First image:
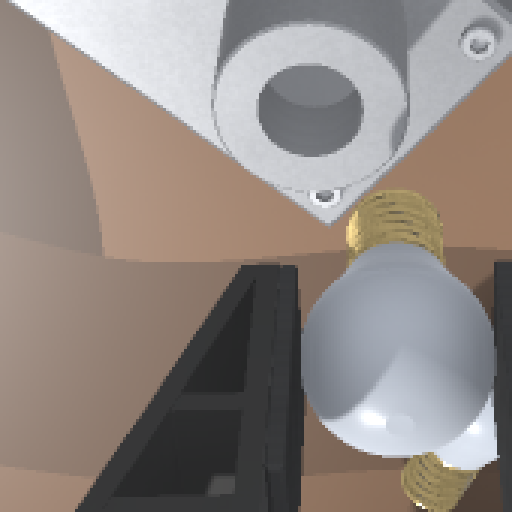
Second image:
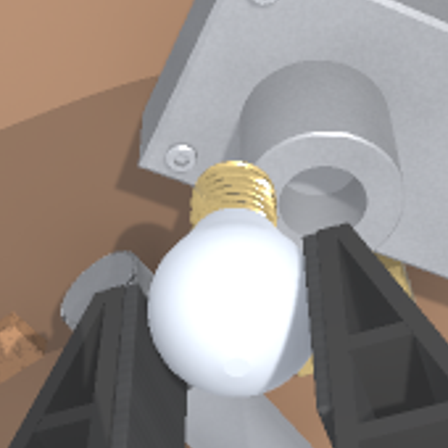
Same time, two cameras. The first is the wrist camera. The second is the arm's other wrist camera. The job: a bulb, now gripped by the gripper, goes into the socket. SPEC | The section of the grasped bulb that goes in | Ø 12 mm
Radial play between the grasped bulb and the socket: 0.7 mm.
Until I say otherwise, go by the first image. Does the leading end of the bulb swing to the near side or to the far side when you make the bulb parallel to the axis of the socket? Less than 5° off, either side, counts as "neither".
neither

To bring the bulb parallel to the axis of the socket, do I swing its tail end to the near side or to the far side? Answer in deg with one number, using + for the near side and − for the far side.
0

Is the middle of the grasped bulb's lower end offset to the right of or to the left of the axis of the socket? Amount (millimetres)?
10.8 mm right

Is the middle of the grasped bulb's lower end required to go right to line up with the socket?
no

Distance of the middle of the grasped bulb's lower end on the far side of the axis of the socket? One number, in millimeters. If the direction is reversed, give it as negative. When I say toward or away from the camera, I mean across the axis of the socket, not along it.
11.0

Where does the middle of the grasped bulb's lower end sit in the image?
x=395, y=225

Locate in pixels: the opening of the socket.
x=310, y=111

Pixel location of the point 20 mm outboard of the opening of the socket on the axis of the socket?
x=305, y=202

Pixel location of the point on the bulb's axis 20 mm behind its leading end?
x=397, y=326

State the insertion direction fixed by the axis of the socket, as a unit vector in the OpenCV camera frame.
[-0.03, -0.63, 0.77]

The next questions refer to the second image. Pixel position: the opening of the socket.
x=322, y=203

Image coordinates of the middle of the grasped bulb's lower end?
x=234, y=194

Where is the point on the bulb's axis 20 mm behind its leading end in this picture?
x=235, y=281

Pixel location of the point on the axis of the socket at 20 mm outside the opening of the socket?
x=331, y=286

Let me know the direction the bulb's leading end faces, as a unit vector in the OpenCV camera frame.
[-0.03, -0.63, 0.77]

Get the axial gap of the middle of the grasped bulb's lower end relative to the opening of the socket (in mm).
8.6

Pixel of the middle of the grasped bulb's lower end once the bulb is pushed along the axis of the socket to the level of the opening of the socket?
x=233, y=160

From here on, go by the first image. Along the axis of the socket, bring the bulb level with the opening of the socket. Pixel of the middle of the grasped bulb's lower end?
x=394, y=186

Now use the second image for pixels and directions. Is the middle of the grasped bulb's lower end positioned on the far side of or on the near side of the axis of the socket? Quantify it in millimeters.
8.6 mm to the near side

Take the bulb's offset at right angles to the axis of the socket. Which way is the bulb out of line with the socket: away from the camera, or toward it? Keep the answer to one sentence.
It is out of line toward the camera.

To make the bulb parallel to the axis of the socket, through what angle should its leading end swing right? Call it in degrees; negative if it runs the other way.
0
